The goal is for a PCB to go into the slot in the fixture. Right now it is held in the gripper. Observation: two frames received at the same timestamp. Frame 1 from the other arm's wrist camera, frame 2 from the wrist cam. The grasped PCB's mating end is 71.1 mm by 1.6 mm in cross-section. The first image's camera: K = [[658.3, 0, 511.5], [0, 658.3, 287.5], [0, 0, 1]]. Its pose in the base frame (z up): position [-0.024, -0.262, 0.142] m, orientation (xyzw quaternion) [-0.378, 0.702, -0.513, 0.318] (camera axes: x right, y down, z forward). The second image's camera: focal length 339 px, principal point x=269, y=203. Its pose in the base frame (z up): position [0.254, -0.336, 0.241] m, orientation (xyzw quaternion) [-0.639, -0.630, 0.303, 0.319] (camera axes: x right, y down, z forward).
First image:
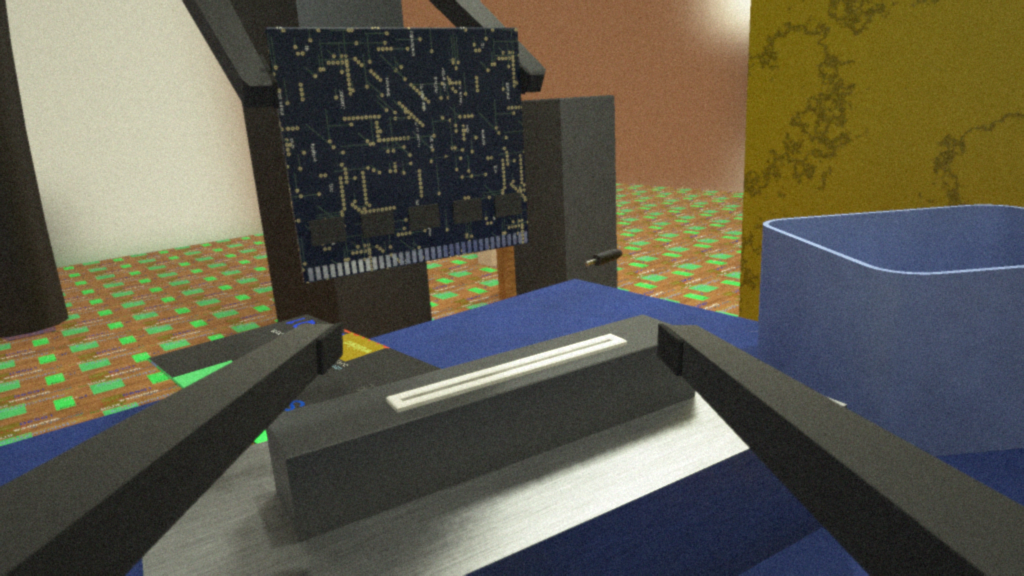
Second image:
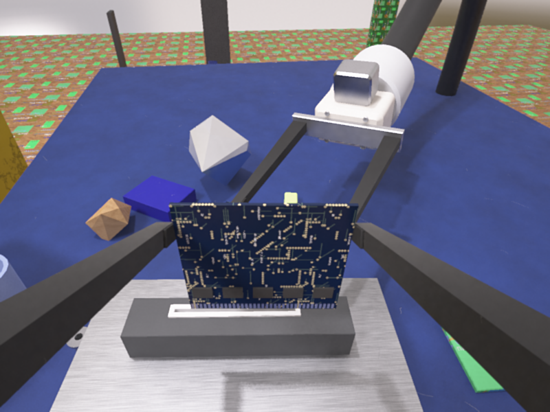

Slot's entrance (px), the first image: x=515, y=366
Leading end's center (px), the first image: x=425, y=261
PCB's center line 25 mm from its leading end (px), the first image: x=417, y=176
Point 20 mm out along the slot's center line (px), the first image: x=511, y=301
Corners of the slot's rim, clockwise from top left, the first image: x=402, y=396, x=607, y=338, x=612, y=340, x=405, y=399
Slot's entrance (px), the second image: x=235, y=309
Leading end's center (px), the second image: x=263, y=307
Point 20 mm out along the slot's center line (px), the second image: x=233, y=288
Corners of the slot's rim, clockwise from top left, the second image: x=175, y=308, x=294, y=307, x=294, y=310, x=175, y=311
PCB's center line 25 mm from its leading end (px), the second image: x=263, y=273
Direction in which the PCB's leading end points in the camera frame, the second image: [-0.01, 0.79, 0.61]
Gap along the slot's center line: 3.12 cm
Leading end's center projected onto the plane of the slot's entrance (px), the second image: x=263, y=341
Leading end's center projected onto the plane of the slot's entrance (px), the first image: x=434, y=359

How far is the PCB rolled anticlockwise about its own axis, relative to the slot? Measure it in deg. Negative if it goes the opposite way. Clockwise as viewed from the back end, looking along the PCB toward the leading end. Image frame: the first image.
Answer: -1

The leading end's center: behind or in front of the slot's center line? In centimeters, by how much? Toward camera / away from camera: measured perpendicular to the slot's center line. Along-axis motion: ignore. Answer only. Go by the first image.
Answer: 1.13 cm behind

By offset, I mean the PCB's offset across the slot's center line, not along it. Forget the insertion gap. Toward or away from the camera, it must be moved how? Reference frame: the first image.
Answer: Toward the camera

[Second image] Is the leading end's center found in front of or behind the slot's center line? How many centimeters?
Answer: 2.18 cm in front
